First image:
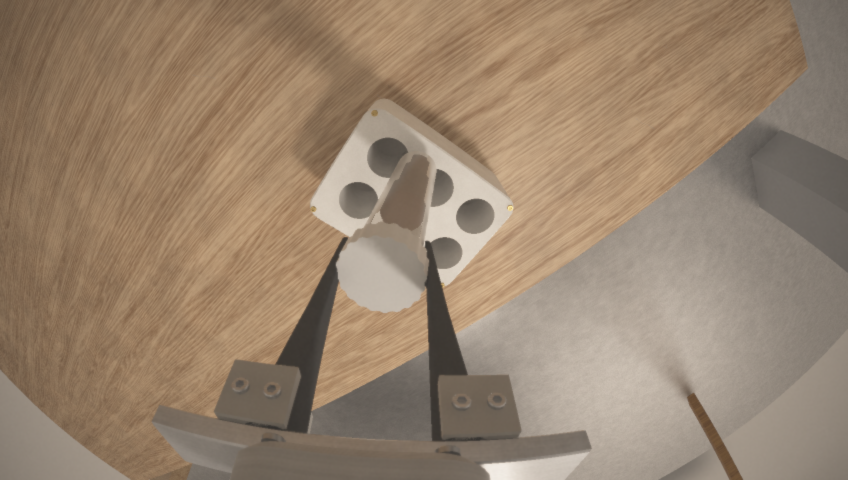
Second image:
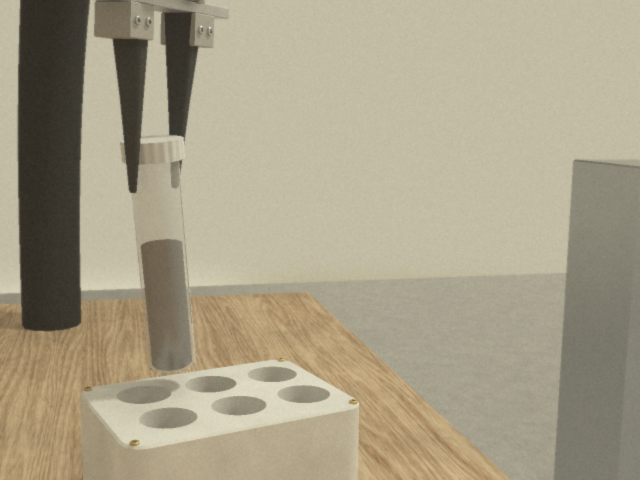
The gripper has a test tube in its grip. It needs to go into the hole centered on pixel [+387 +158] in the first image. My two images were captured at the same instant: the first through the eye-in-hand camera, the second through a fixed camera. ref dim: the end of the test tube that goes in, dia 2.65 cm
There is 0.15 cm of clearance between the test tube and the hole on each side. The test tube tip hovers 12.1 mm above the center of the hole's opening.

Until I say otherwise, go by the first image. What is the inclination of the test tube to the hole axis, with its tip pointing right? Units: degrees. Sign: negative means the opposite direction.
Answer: 6
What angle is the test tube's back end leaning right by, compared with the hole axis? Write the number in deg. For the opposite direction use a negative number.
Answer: -6
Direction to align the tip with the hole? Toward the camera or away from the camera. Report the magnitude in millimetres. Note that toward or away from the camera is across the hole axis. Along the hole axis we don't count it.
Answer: Toward, 2.7 mm
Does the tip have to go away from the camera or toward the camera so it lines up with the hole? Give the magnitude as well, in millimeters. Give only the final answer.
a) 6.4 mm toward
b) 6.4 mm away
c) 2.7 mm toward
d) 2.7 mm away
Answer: c
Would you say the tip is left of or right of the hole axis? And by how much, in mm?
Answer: Right, 20.4 mm
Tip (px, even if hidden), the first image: [416, 169]
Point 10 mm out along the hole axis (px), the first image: [386, 162]
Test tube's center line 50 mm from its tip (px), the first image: [407, 196]
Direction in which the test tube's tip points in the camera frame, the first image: [0.08, -0.47, 0.88]
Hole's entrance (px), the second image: [144, 394]
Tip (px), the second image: [172, 364]
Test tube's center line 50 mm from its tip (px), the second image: [164, 280]
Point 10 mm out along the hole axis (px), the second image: [143, 377]
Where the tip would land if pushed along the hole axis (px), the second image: [172, 385]
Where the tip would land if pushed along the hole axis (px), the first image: [416, 164]
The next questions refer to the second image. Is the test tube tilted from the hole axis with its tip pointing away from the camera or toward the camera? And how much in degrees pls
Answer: Away, 5°
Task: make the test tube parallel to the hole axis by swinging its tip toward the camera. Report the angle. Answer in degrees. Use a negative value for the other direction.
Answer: 5
